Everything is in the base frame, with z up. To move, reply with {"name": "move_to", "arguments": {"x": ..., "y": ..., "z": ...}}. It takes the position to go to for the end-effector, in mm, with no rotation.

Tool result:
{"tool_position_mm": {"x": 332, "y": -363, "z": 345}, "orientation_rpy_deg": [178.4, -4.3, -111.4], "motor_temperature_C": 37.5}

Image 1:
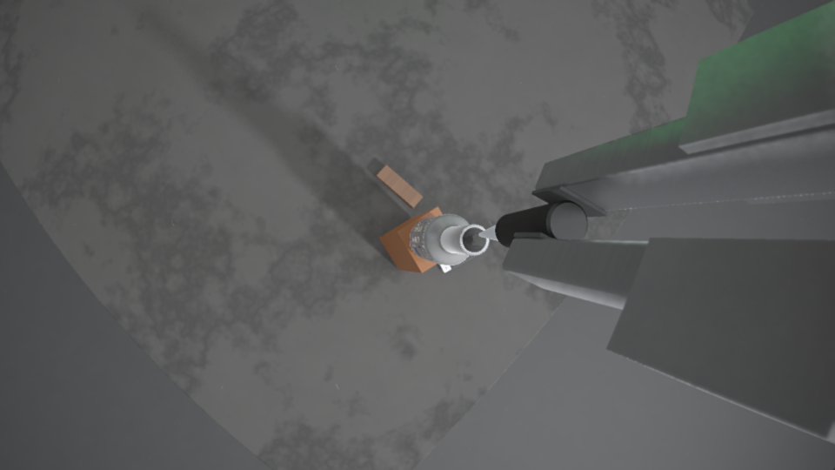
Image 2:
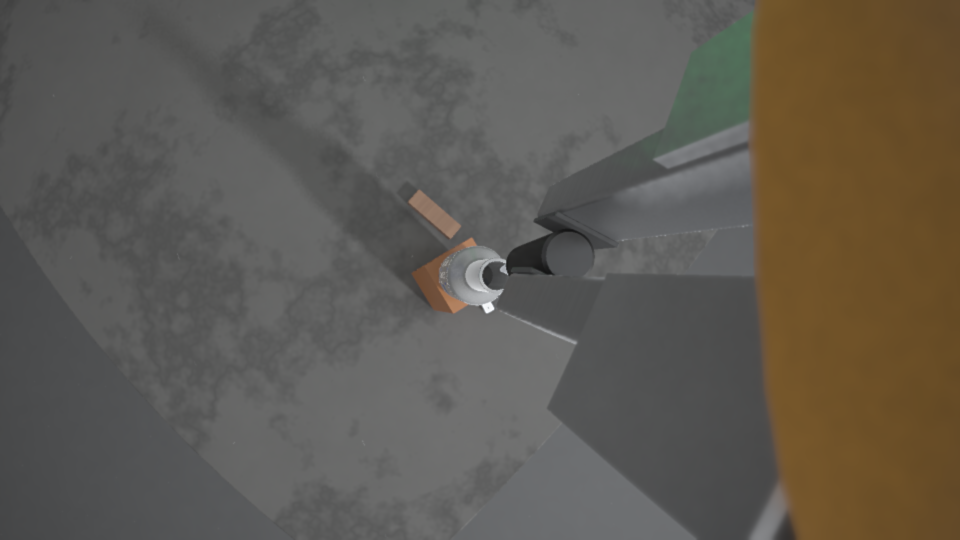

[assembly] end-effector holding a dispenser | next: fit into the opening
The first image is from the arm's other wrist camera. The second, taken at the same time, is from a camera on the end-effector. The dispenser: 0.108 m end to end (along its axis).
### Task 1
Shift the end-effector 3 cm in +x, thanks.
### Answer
{"name": "move_to", "arguments": {"x": 362, "y": -363, "z": 345}}
